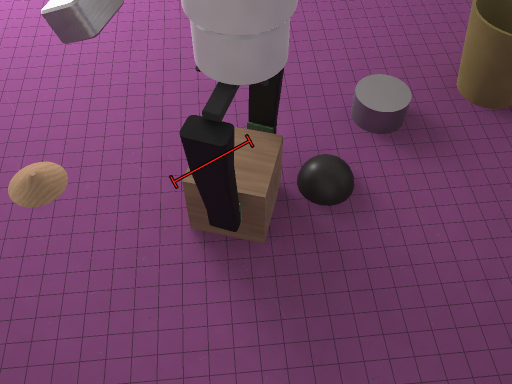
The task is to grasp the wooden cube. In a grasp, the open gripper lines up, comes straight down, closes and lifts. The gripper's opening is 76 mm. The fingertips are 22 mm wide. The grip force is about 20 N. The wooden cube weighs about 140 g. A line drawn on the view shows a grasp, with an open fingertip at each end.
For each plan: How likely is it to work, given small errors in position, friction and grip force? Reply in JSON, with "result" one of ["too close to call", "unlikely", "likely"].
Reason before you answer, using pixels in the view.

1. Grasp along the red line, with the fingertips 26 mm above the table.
Open fingertips: (173, 181) and (249, 140)
Way in: clear.
The fingers overlap it by 36 mm from their tips.
They meet a corner or a slope.
That's too steep for friction to hold.
Answer: {"result": "unlikely"}
